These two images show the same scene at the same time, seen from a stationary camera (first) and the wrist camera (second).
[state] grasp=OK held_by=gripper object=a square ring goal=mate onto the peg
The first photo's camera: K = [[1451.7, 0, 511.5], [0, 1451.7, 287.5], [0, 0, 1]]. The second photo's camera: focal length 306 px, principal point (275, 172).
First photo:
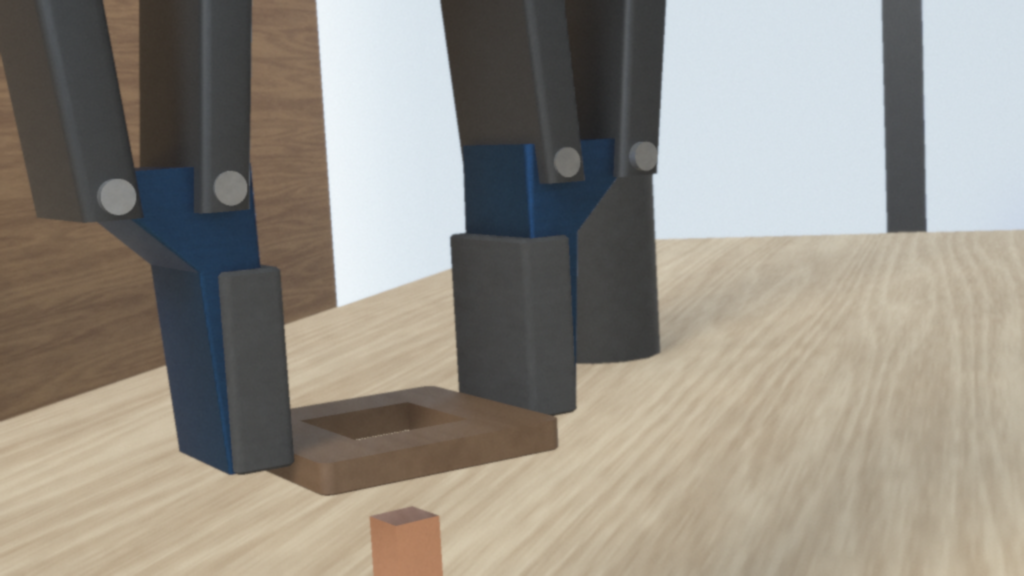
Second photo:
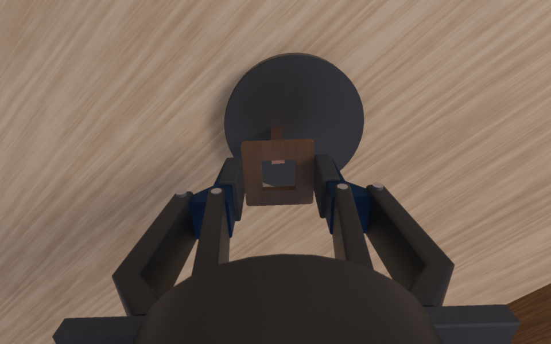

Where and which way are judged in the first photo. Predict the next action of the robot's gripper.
Turn the square ring 2.9 degrees anticlockwise, as seen from its back end. Then slide it straight on.
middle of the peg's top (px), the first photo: (404, 515)
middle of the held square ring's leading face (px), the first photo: (384, 449)
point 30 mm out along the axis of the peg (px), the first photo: (391, 318)
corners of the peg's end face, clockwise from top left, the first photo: (369, 516), (412, 506), (439, 515), (395, 526)
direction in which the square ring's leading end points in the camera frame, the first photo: [0.05, 0.99, 0.12]
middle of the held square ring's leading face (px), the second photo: (278, 171)
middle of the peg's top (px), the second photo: (277, 157)
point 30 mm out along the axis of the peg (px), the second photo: (278, 182)
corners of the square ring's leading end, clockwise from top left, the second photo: (241, 141), (313, 138), (312, 199), (247, 202)
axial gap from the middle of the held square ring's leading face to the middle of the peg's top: 10 mm
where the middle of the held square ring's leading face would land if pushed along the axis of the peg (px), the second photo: (278, 164)
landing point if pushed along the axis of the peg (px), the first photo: (388, 510)
